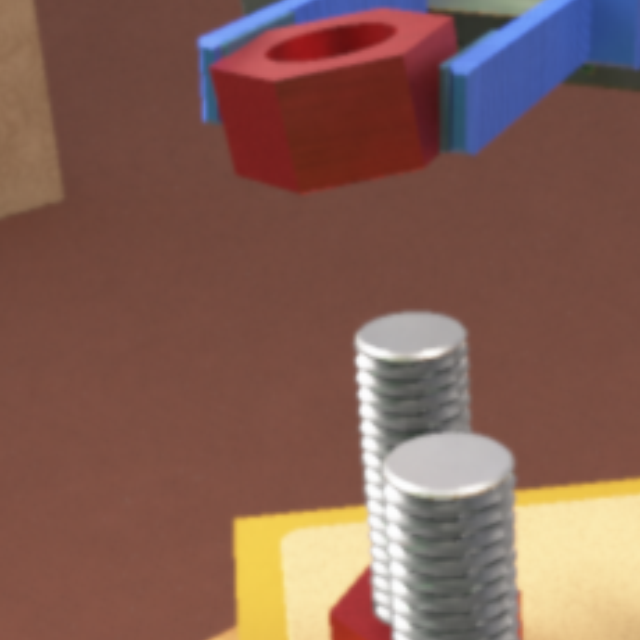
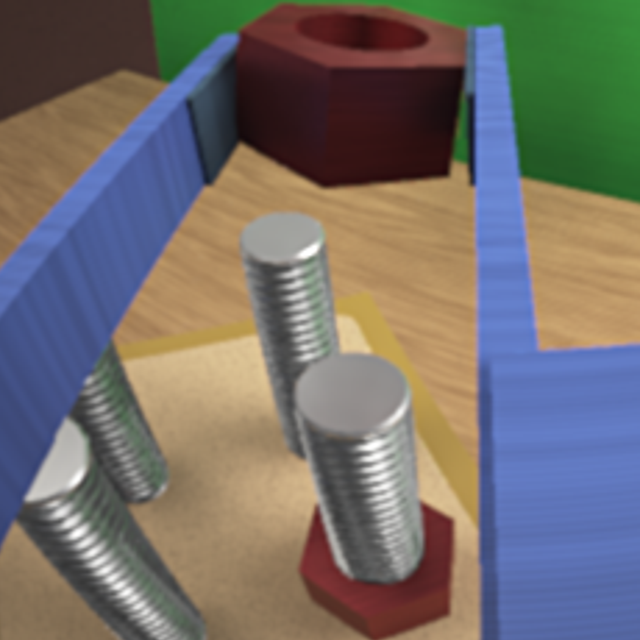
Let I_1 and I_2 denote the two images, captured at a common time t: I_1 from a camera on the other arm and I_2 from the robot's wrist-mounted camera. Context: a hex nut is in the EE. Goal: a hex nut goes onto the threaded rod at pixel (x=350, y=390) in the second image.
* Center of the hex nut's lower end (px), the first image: (353, 151)
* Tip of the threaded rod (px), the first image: (410, 332)
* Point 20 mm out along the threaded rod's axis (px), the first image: (405, 241)
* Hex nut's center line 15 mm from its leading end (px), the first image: (337, 71)
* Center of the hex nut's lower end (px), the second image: (352, 136)
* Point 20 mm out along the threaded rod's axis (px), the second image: (340, 316)
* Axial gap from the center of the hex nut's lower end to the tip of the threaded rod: 45.2 mm
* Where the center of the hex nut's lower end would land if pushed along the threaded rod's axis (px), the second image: (367, 317)
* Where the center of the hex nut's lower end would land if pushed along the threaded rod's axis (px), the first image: (369, 374)
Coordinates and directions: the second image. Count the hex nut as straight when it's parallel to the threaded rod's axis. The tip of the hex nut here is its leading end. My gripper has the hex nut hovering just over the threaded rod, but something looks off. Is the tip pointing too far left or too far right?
Too far left.
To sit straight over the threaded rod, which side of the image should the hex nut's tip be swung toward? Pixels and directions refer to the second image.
Right
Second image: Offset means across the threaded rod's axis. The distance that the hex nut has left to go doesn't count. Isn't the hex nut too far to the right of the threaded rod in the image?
Yes
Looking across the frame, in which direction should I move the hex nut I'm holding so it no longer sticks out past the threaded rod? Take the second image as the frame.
To the left.
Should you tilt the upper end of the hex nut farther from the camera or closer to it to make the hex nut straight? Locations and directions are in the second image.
closer
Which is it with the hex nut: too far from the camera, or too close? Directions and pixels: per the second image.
Too far from the camera, 21.2 mm.
